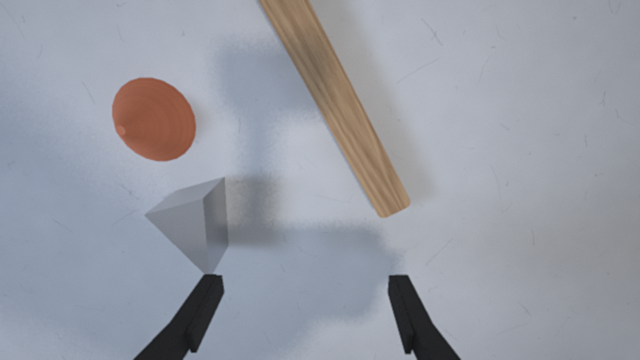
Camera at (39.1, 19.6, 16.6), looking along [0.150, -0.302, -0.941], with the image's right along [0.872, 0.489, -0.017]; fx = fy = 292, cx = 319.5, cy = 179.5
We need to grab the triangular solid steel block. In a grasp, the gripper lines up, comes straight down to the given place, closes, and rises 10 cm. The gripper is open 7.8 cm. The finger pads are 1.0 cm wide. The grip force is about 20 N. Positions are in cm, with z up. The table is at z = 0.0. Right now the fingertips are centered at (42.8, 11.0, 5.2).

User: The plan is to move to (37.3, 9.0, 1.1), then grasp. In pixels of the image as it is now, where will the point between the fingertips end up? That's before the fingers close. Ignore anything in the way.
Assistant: (213, 223)

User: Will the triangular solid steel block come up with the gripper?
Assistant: Yes

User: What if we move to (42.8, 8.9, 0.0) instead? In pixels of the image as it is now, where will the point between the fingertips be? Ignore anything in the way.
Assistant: (295, 253)
